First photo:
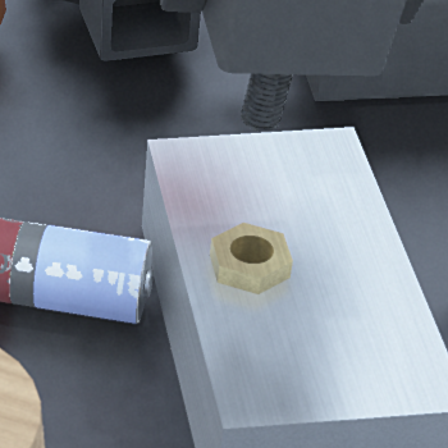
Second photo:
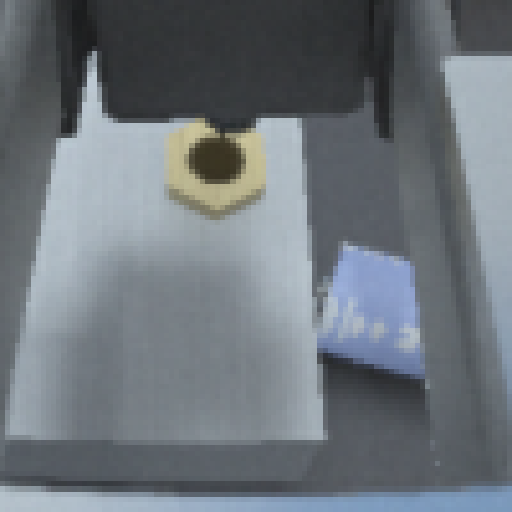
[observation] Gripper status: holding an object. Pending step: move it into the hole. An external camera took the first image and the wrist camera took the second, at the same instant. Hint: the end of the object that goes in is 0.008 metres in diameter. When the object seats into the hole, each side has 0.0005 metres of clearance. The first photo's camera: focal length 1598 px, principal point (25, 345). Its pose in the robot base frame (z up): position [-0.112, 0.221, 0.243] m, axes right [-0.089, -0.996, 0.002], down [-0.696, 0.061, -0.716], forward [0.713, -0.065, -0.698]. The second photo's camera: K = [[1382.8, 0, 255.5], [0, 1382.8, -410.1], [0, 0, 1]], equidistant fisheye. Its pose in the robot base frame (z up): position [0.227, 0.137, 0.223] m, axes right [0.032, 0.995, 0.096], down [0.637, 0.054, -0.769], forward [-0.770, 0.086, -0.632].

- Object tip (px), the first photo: (259, 119)
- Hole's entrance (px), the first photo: (251, 249)
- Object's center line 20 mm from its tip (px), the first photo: (282, 35)
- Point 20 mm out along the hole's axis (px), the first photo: (262, 171)
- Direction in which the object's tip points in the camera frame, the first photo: [-0.10, 0.67, 0.73]
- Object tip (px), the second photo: (231, 113)
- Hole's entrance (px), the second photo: (216, 160)
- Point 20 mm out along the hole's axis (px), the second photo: (226, 97)
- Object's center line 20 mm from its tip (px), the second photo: (229, 28)
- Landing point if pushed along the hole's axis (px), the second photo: (216, 198)
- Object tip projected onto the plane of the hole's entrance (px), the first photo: (245, 228)
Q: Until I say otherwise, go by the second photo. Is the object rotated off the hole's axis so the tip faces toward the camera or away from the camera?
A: Toward
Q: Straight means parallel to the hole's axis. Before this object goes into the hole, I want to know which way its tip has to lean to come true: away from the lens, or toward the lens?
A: Away from the lens
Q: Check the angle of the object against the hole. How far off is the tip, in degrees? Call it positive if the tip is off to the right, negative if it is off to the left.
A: +6°
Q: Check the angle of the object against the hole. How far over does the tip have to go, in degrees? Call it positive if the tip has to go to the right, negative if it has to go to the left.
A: -6°
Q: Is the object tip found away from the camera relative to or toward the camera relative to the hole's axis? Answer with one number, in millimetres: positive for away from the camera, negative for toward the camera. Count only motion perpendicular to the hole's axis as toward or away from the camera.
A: -7
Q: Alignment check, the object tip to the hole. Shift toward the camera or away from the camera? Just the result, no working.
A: Away
